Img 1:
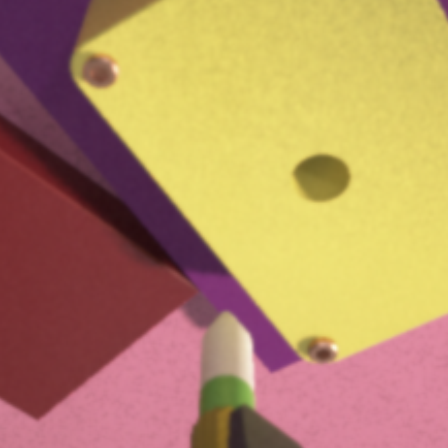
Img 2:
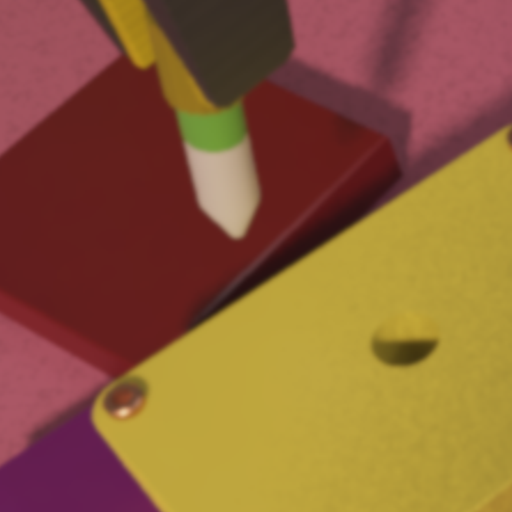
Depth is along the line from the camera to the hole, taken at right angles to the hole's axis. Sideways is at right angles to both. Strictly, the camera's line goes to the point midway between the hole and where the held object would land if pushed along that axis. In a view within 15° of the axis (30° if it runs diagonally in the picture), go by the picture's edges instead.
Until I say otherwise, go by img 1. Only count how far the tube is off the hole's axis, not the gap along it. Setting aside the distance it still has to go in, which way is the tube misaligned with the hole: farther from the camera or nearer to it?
Farther
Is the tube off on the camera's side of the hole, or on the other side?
the other side
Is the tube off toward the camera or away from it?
away
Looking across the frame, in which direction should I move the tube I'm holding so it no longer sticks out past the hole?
To the right.
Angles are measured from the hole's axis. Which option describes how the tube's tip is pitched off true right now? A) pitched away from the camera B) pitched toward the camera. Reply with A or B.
A
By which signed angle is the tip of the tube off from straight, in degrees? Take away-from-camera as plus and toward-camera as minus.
+11°
